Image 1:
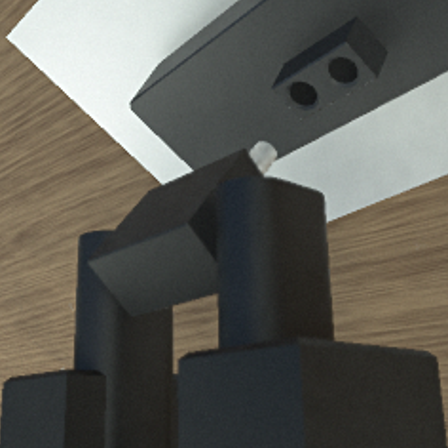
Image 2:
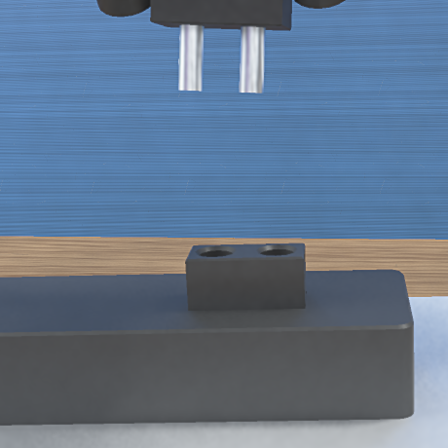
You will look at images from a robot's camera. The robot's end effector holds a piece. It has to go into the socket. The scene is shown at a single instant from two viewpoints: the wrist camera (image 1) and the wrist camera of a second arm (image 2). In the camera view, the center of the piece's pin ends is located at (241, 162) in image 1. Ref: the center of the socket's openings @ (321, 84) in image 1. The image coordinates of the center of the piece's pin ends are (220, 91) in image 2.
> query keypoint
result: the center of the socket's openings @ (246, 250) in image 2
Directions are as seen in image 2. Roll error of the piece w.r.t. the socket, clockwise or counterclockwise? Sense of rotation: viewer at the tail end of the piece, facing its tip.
Clockwise
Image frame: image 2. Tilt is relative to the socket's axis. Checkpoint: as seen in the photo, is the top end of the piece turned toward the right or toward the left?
right
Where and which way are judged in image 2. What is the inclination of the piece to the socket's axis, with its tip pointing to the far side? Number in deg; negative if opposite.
-7.8
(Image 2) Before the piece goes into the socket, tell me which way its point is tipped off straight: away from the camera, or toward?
Toward
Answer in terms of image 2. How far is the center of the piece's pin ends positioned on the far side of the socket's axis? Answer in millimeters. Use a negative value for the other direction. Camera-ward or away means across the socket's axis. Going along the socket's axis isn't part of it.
6.6
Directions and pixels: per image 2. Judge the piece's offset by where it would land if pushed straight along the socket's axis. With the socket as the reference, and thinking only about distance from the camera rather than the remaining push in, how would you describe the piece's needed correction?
Closer to the camera
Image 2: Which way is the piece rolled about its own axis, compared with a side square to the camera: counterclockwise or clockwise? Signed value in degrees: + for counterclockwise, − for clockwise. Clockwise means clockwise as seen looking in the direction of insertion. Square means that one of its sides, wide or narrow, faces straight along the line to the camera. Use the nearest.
-11.4
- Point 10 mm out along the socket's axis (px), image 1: (308, 112)
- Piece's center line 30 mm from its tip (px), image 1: (169, 258)
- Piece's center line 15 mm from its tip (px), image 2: (222, 12)
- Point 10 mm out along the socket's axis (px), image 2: (244, 201)
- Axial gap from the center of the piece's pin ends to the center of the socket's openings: 30.4 mm
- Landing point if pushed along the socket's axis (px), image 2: (228, 242)
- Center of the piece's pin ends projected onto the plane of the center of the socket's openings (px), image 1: (289, 72)
